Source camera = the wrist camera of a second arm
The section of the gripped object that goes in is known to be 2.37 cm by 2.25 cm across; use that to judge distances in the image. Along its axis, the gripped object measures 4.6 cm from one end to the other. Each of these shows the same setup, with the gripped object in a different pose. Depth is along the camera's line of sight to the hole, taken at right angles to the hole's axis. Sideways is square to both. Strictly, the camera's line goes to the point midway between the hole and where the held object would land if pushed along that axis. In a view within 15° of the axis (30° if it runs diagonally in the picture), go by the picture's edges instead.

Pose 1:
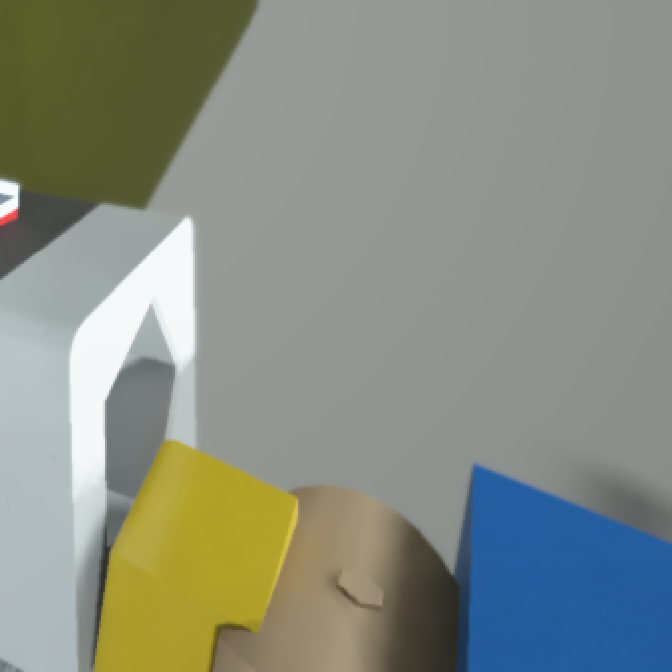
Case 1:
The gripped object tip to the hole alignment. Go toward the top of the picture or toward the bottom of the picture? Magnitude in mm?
13 mm up
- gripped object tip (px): x=137, y=557

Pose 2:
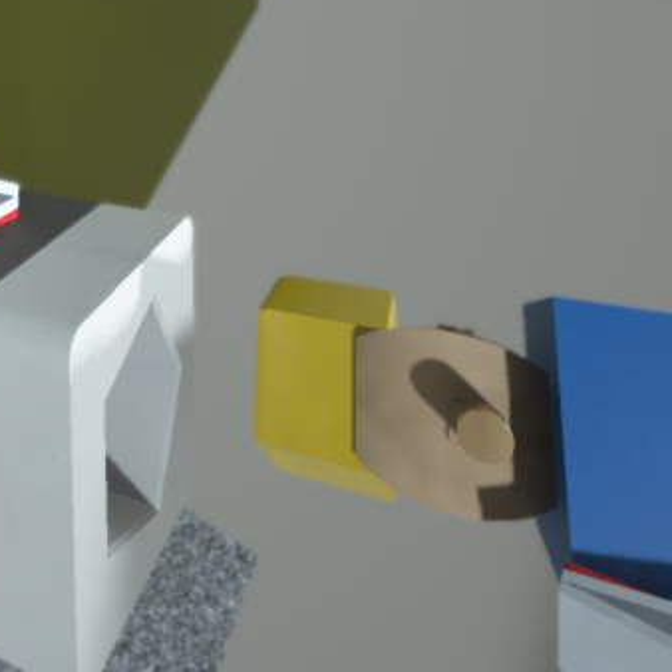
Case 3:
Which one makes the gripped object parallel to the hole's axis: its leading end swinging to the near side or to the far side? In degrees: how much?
0.7 degrees to the far side
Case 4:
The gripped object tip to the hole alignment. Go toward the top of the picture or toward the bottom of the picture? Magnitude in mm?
10 mm down
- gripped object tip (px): x=270, y=369

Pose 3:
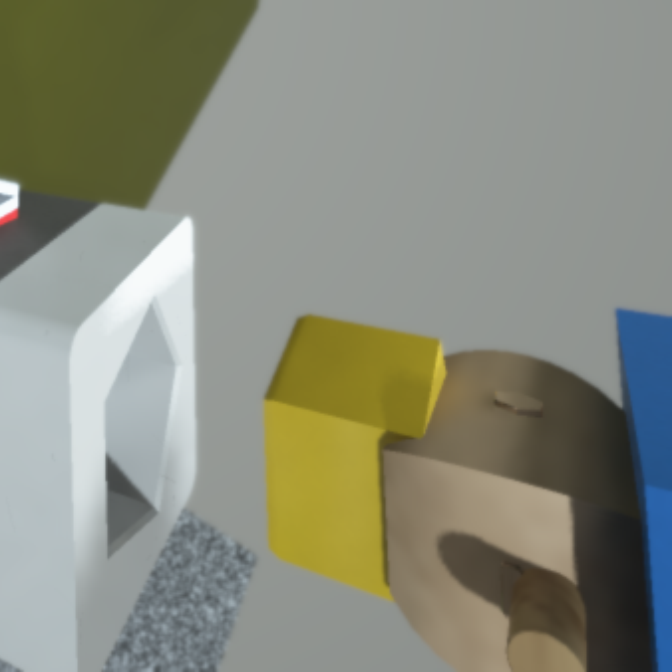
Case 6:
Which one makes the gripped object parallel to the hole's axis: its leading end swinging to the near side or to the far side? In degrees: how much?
5.1 degrees to the near side
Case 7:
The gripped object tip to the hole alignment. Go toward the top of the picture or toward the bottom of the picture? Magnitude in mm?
3 mm down
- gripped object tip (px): x=292, y=435

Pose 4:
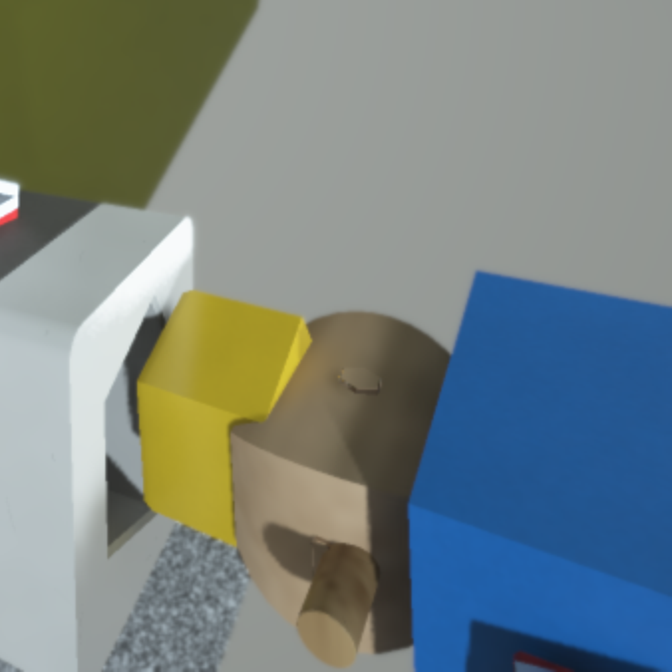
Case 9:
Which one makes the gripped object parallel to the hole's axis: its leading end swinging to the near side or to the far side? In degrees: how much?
5.1 degrees to the near side
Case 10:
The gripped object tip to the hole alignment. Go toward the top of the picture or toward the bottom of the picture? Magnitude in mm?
4 mm down
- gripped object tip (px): x=175, y=395

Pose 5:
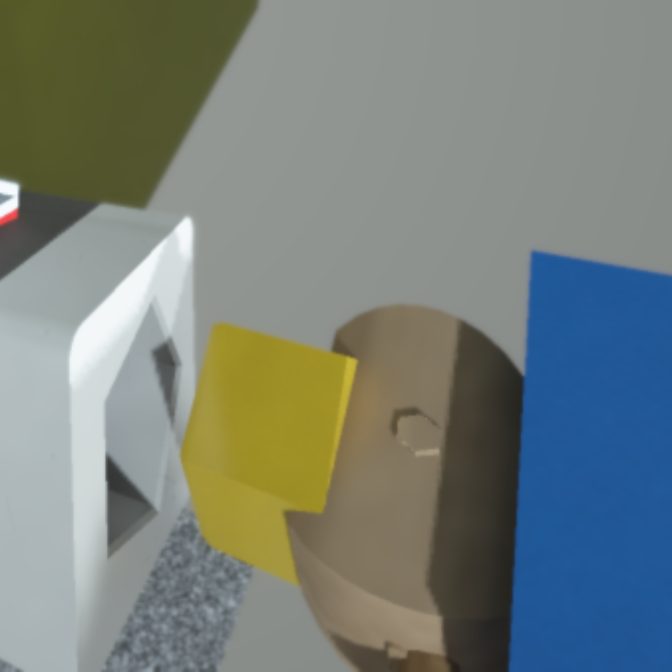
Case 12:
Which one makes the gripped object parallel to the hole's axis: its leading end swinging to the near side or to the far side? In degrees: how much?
3.4 degrees to the near side
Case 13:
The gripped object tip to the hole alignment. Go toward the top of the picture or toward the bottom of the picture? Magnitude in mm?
3 mm down
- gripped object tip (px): x=218, y=418

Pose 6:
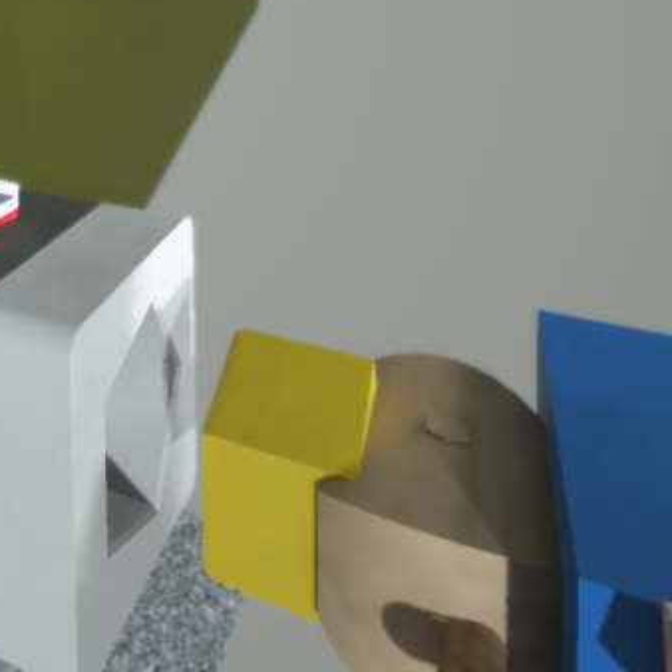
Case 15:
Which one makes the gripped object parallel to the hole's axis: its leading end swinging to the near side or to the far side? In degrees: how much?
0.2 degrees to the far side
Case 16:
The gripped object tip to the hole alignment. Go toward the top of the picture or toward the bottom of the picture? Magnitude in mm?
0 mm
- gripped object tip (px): x=227, y=447

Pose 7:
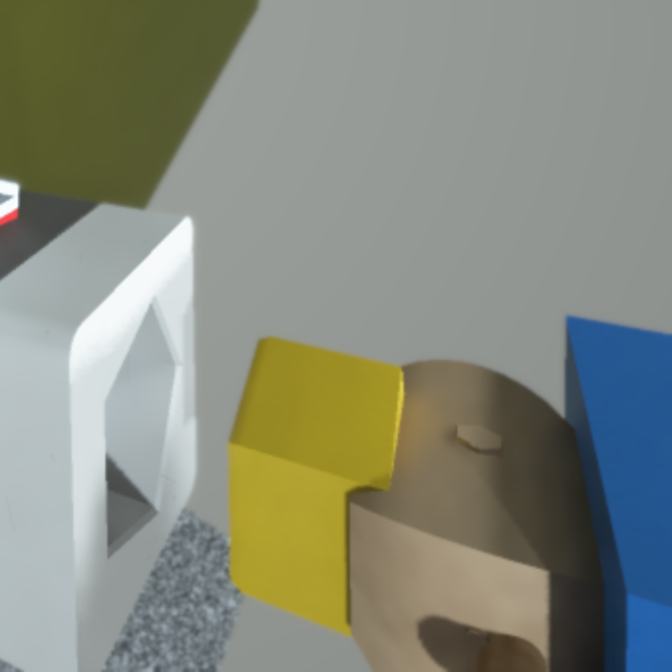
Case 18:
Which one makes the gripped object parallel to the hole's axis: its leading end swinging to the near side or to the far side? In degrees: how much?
0.0 degrees
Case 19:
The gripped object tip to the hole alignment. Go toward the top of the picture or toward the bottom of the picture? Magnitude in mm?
0 mm
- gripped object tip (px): x=252, y=456

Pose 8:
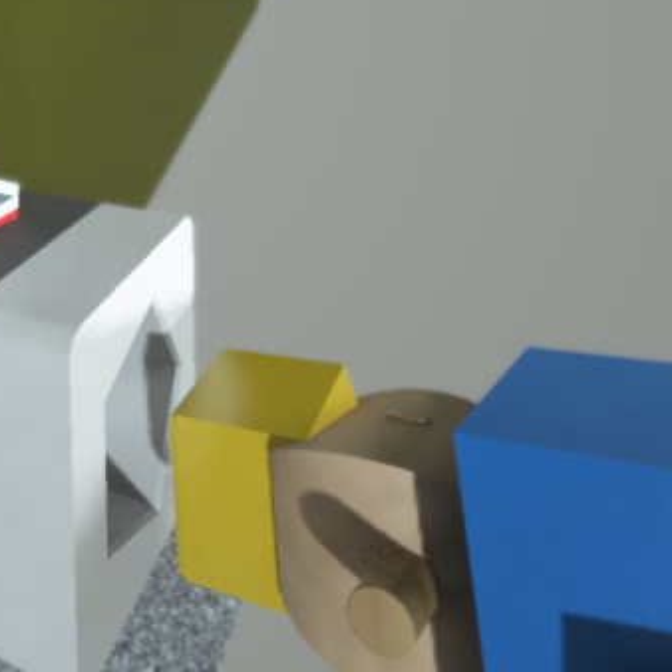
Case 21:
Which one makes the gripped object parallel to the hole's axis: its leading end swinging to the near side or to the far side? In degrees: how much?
10.2 degrees to the near side
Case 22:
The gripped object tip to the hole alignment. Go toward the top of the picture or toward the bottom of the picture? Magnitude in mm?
2 mm up
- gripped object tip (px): x=212, y=468
